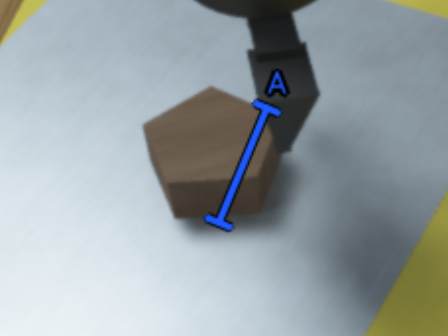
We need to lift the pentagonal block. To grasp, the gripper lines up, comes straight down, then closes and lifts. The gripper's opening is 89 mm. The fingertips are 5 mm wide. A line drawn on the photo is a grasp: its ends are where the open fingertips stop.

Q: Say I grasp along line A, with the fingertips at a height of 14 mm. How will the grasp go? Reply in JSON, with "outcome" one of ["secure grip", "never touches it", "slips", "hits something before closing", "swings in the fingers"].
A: {"outcome": "secure grip"}
